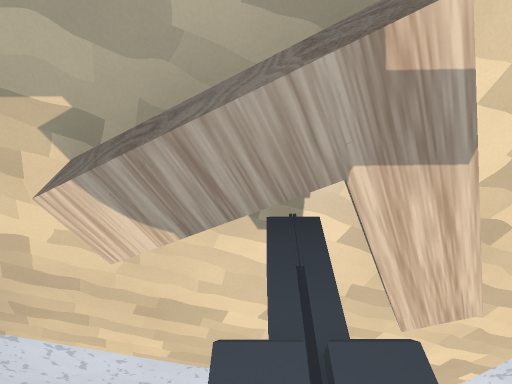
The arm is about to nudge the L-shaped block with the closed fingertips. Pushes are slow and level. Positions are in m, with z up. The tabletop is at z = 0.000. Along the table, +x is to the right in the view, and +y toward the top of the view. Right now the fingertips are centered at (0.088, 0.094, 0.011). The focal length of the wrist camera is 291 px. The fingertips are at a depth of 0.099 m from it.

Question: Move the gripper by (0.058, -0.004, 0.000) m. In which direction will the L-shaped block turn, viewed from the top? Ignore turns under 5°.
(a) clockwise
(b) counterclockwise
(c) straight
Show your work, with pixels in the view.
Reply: The push goes from (290, 239) to (457, 249).
In the view, it goes mostly right.
The center of mass is at (324, 192).
The push's line passes below the center of mass.
Pushing right, below the center of mass, turns it counterclockwise.
Answer: b

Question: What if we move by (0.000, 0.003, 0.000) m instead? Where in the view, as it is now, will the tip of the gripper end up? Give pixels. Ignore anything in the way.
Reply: (291, 233)

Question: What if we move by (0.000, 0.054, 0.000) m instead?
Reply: (307, 75)
